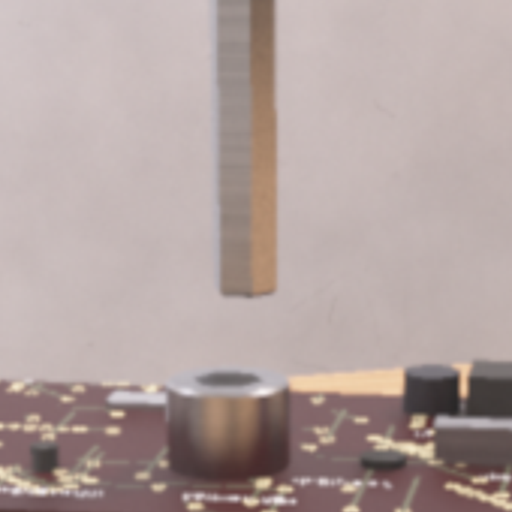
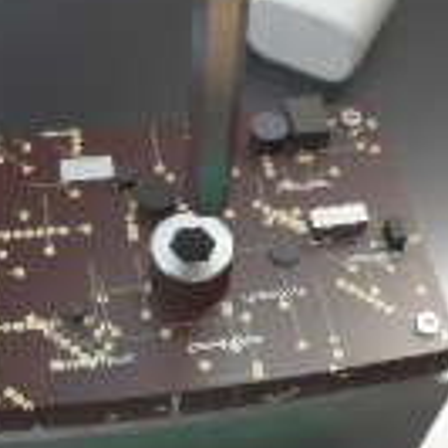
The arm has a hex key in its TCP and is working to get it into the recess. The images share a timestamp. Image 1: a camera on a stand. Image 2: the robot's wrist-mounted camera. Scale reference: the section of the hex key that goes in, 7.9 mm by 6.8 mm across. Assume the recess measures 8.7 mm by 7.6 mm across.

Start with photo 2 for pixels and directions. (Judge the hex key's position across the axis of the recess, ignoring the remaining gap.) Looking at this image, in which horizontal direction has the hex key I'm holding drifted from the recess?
To the right.
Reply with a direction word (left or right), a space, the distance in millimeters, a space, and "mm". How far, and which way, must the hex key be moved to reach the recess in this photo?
left 2 mm
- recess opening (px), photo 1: [227, 379]
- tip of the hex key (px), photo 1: [245, 292]
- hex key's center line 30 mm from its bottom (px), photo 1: [242, 29]
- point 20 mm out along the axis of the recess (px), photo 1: [226, 211]
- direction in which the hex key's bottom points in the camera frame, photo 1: [0.02, 0.95, 0.32]
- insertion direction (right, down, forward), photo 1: [0.01, 0.94, 0.33]
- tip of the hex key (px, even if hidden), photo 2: [206, 203]
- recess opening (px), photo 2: [192, 244]
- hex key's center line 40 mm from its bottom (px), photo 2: [220, 19]
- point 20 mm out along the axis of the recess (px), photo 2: [198, 170]
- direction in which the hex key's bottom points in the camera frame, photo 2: [0.01, 0.77, 0.64]
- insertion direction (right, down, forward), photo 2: [0.00, 0.76, 0.64]
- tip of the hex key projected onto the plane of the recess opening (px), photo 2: [203, 240]
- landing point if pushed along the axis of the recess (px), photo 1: [245, 378]
